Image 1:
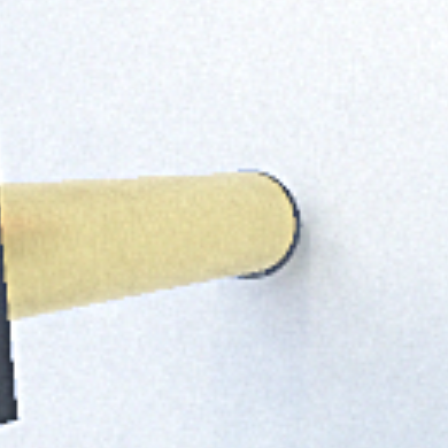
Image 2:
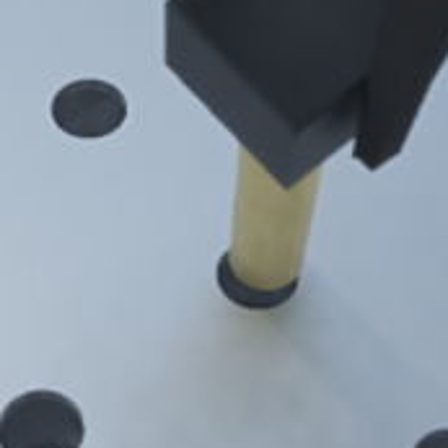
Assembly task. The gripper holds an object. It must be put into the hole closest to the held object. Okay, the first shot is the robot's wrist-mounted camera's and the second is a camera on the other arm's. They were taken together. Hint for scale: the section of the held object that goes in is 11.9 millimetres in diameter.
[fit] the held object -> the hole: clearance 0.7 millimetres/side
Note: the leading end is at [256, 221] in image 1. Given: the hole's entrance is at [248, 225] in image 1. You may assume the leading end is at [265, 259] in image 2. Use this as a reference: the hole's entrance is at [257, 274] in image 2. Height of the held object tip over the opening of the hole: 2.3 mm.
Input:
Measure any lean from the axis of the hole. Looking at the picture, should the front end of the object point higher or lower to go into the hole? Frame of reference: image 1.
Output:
lower
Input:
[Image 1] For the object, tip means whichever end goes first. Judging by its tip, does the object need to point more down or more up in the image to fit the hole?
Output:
down
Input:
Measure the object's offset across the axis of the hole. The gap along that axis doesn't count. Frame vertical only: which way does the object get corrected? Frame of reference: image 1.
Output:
Toward the bottom
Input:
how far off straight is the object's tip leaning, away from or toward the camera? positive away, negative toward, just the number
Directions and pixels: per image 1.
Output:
-7°
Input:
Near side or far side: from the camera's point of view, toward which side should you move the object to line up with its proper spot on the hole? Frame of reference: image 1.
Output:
Far side
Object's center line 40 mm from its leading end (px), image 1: [51, 246]
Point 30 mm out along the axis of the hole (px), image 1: [143, 205]
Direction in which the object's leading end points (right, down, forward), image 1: [0.34, -0.20, 0.92]
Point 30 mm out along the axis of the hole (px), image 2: [272, 163]
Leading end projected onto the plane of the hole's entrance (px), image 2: [264, 267]
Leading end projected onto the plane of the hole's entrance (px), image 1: [262, 222]
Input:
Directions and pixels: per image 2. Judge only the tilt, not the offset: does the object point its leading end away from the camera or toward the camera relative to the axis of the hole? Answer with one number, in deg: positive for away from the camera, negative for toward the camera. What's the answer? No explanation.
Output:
11
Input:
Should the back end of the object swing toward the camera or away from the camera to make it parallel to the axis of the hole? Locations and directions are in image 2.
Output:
Away
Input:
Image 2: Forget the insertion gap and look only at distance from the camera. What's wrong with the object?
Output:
Too far from the camera.
